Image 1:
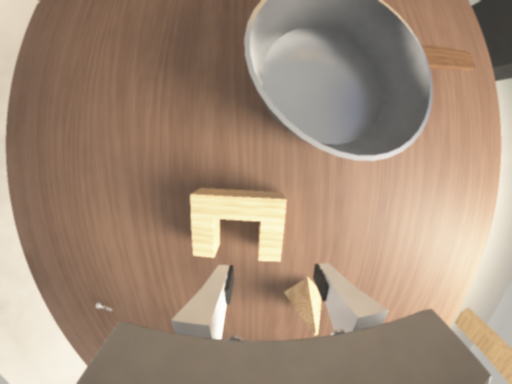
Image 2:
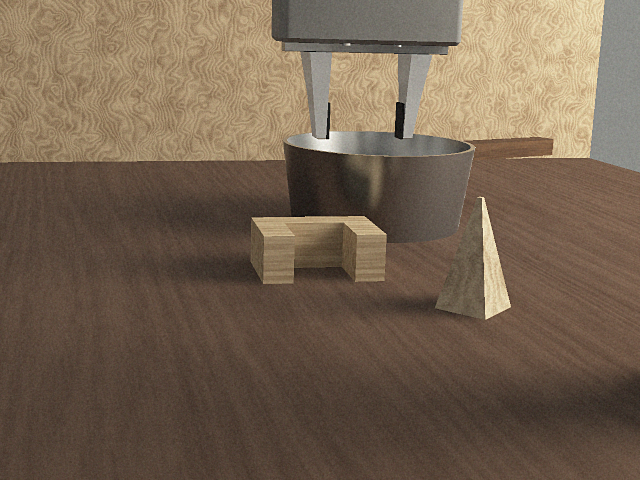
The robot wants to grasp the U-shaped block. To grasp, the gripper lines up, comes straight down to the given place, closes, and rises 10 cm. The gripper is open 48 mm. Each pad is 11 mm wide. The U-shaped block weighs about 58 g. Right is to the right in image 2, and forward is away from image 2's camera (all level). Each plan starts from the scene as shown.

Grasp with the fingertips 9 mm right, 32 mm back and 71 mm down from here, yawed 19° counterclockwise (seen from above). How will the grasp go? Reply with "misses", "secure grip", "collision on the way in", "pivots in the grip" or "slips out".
slips out

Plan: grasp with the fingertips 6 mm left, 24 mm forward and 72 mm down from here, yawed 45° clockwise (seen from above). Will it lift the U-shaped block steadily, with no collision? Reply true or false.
false

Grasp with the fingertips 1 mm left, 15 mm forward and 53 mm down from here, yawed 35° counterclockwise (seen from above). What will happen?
The fingers miss it, and close on air.

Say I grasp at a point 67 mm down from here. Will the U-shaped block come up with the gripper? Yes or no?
Yes

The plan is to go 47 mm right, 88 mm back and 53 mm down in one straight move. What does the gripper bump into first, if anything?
The pyramid

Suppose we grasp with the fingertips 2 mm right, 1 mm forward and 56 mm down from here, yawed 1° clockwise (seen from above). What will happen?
The fingers miss it, and close on air.

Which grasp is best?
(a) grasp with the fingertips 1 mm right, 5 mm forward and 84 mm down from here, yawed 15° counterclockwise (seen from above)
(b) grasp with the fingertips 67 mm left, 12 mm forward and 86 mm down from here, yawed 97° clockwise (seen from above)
(a)

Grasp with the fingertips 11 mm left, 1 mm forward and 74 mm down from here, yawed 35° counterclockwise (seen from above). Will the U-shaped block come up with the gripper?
No
